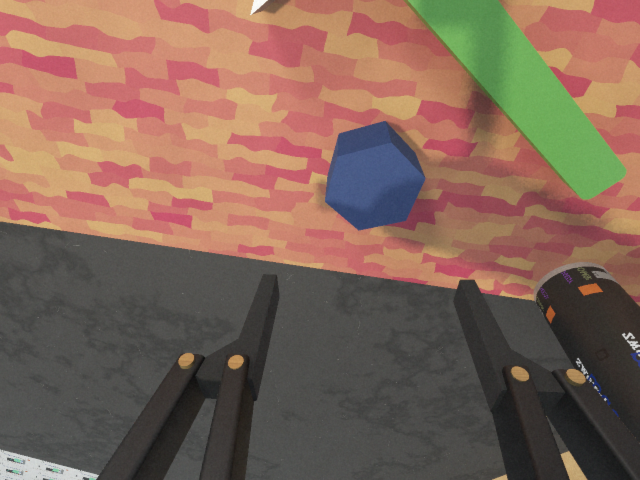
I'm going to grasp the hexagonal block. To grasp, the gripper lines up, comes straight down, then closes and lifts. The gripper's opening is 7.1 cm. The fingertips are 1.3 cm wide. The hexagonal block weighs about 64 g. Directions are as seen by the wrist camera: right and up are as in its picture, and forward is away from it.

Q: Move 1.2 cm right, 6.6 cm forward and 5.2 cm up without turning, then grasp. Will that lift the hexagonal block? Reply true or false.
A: true

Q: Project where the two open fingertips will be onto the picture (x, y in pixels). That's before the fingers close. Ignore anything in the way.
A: (312, 184) and (432, 185)

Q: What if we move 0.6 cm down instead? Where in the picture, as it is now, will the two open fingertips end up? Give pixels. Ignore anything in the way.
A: (278, 301) and (456, 306)

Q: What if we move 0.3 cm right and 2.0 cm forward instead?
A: (289, 280) and (444, 284)

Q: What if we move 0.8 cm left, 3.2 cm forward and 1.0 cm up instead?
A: (270, 256) and (414, 259)

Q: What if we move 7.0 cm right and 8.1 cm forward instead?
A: (402, 269) and (516, 272)
